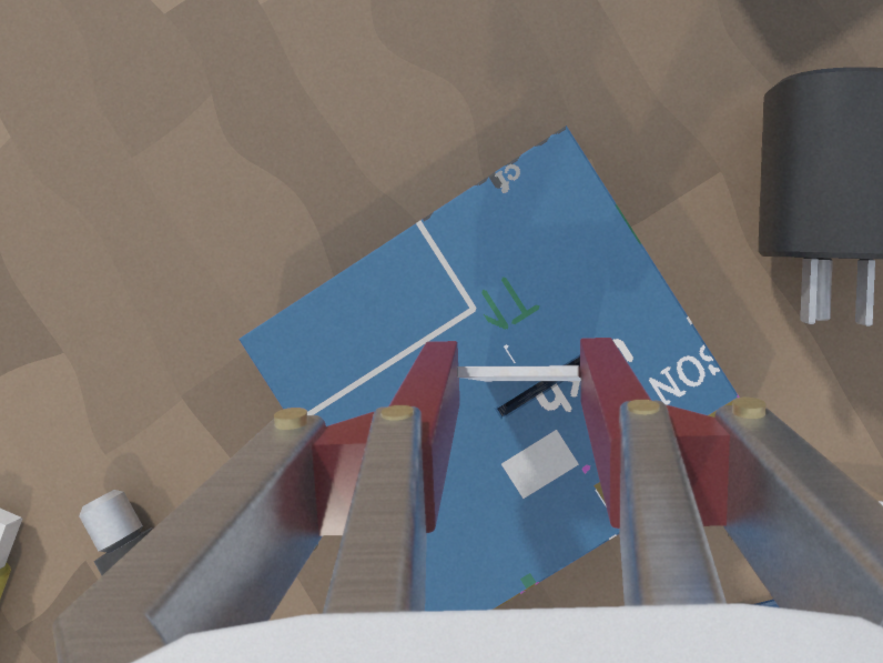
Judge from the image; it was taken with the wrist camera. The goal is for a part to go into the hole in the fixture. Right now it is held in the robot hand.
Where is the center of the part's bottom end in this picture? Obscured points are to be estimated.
(534, 376)
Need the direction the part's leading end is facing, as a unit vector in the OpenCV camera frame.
[0.12, 0.15, 0.98]
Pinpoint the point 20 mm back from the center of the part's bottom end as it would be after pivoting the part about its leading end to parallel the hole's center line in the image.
(530, 391)
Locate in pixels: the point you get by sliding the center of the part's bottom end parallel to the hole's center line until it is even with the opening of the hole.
(534, 375)
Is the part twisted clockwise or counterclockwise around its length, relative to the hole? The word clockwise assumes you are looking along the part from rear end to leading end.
Clockwise
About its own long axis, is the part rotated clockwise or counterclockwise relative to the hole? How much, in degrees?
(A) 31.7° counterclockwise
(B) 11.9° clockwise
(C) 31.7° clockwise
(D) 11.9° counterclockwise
C
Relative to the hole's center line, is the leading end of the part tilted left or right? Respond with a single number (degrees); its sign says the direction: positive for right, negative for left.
4.0
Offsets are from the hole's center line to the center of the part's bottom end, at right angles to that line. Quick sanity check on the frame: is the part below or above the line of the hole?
Above
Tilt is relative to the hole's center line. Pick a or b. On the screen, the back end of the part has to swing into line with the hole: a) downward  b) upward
a
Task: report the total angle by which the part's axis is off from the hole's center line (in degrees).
11.5
